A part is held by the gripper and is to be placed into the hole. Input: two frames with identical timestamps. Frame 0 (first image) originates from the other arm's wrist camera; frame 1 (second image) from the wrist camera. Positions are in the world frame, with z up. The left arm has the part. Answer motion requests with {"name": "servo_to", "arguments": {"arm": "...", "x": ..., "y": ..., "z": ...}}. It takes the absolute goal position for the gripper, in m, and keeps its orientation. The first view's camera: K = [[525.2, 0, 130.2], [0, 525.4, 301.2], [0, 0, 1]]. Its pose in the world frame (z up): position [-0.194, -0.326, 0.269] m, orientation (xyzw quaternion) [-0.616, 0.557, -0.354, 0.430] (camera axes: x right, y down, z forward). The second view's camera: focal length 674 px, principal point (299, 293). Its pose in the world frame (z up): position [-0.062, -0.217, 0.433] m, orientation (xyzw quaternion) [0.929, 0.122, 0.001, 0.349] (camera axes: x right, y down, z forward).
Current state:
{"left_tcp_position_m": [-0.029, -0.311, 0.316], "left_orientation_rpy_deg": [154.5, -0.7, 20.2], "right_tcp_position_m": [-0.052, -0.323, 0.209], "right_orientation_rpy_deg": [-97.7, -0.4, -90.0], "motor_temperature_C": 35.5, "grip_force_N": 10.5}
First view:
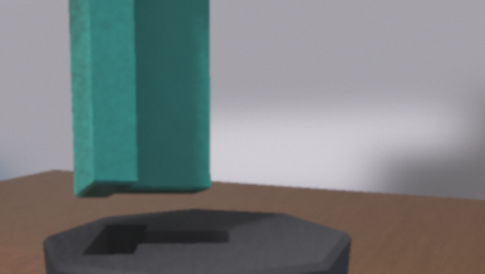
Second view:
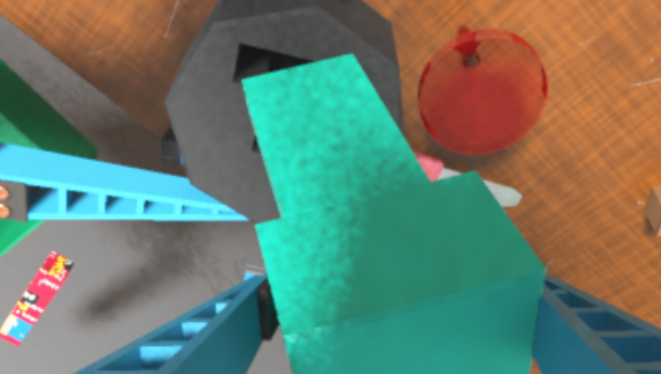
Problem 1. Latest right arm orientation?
[-97.7, -0.4, -90.0]

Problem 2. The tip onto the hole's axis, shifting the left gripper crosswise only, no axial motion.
{"name": "servo_to", "arguments": {"arm": "left", "x": -0.035, "y": -0.316, "z": 0.316}}

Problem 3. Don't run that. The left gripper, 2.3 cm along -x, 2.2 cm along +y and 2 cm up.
{"name": "servo_to", "arguments": {"arm": "left", "x": -0.052, "y": -0.289, "z": 0.336}}
